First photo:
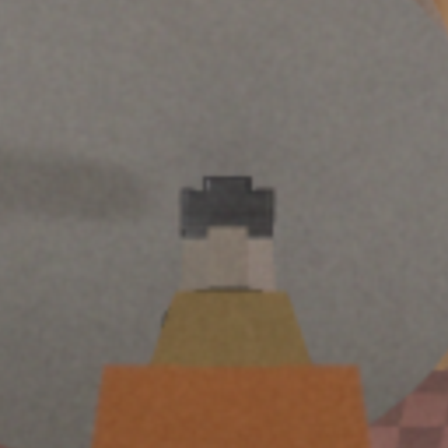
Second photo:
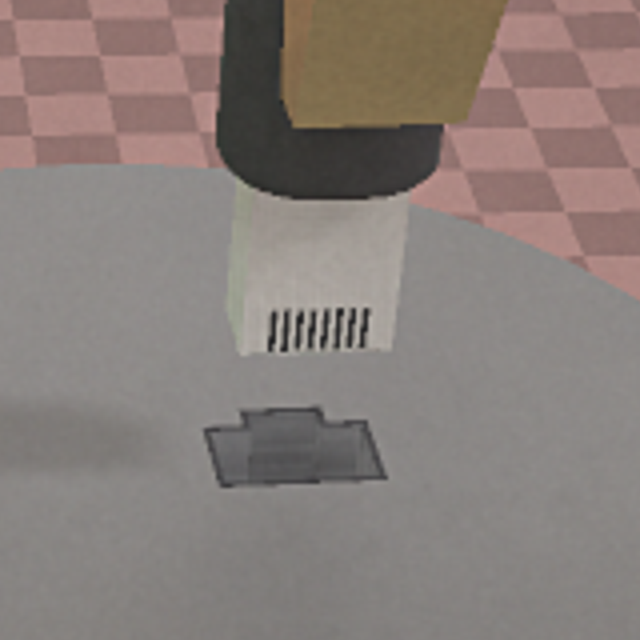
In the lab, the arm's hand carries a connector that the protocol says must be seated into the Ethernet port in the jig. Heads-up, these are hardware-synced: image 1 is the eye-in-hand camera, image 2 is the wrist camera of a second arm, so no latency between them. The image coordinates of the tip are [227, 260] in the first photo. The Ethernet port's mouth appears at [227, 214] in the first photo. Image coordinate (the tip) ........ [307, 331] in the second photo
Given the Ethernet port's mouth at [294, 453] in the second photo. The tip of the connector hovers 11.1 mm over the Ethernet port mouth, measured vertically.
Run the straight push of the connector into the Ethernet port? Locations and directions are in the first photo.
Yes. It's lined up and straight, so push it straight in.
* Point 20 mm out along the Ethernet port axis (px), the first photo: [226, 300]
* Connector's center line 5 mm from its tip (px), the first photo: [228, 282]
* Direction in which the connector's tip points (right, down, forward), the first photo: [-0.01, -0.36, 0.93]
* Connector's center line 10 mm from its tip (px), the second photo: [319, 215]
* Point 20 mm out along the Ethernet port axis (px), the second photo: [316, 228]
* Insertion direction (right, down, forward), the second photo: [-0.03, 0.75, 0.66]
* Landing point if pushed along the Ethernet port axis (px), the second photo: [295, 453]
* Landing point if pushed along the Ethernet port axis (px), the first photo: [228, 214]
